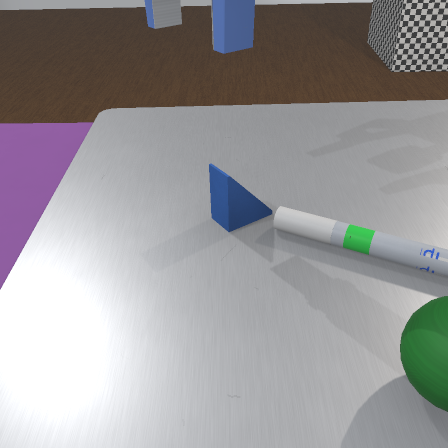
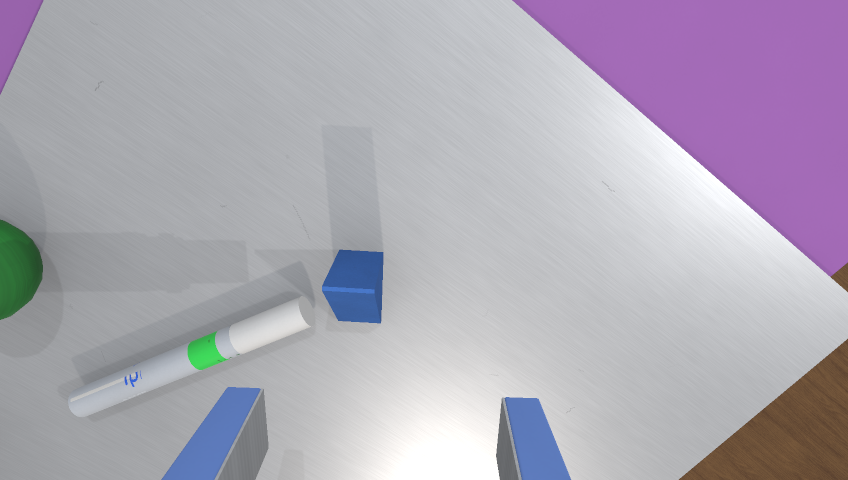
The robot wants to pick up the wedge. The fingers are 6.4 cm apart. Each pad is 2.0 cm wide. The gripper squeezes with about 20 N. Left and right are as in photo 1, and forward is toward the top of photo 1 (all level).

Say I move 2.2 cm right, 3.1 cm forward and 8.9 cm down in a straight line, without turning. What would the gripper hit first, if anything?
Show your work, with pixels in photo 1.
Path of the gripper's tip: (196, 35) to (234, 148)
Height above the table: 12.4 cm to 3.5 cm
Nothing is in the way.
Answer: Nothing
